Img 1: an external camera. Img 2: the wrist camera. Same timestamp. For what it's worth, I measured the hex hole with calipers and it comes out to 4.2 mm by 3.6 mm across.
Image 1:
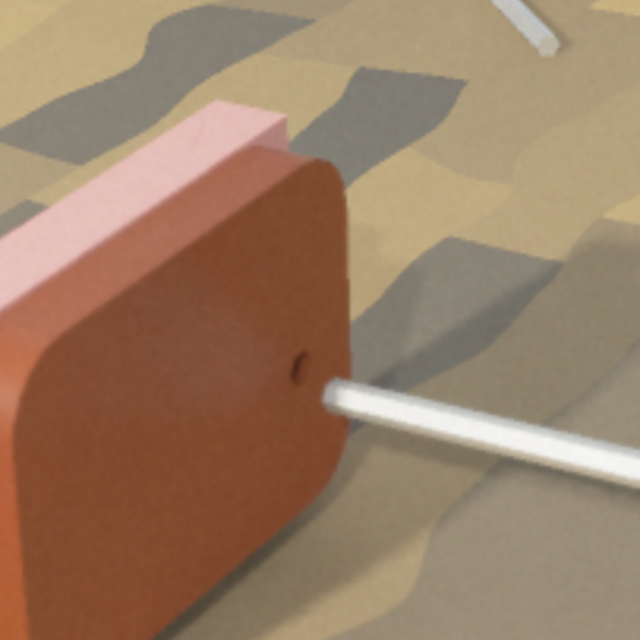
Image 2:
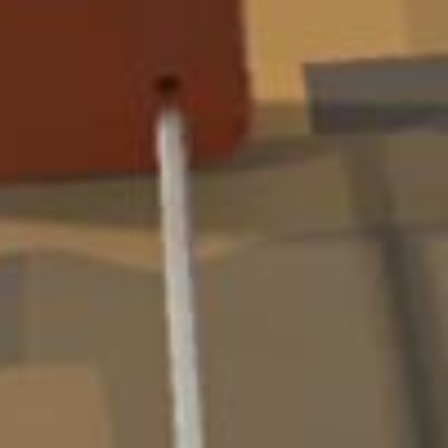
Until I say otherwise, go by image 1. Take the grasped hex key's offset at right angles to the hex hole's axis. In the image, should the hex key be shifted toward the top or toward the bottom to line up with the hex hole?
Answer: Toward the top
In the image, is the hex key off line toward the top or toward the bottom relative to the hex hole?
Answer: Toward the bottom
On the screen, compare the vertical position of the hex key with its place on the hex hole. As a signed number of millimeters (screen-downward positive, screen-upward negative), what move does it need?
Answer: -2 mm
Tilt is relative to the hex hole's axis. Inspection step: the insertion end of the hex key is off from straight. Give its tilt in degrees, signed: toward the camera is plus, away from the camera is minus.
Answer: 3°
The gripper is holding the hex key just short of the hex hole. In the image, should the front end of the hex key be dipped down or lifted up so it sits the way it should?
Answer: up
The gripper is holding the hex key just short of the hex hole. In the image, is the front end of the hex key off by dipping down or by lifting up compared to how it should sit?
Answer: down
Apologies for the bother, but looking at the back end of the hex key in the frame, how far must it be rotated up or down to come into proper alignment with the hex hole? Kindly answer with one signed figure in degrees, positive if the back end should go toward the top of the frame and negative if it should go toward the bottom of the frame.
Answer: -2°
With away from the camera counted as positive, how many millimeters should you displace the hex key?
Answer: -1 mm
